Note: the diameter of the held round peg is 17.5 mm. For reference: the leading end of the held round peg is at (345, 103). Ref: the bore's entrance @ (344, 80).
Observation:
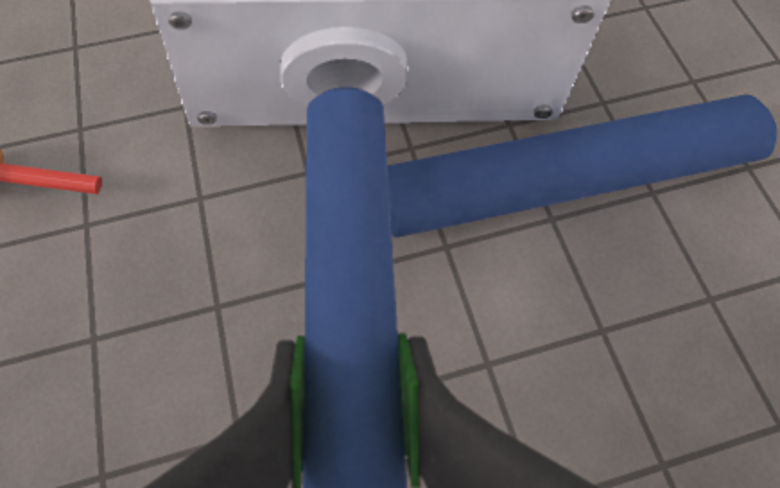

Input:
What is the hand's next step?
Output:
It's lined up and straight, so push it straight in.
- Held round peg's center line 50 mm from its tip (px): (351, 329)
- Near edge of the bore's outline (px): (343, 58)
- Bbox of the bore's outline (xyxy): [306, 58, 382, 100]
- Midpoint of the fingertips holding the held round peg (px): (352, 378)
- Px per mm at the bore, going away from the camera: 2.4
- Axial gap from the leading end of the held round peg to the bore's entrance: 6.3 mm
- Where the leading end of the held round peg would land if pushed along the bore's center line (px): (344, 80)
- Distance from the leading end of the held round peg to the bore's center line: 0.0 mm
